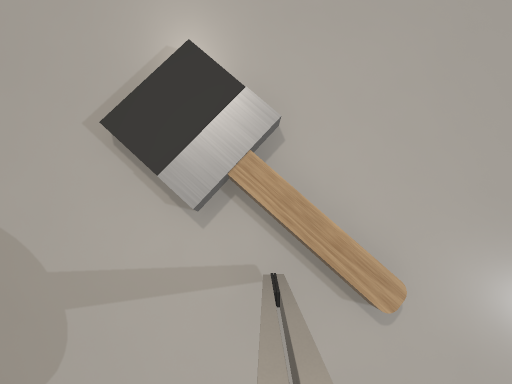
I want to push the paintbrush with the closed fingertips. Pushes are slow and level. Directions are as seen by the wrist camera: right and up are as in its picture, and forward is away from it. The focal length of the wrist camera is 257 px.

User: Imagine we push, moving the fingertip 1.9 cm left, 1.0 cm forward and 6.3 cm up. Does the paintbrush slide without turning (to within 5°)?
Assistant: No
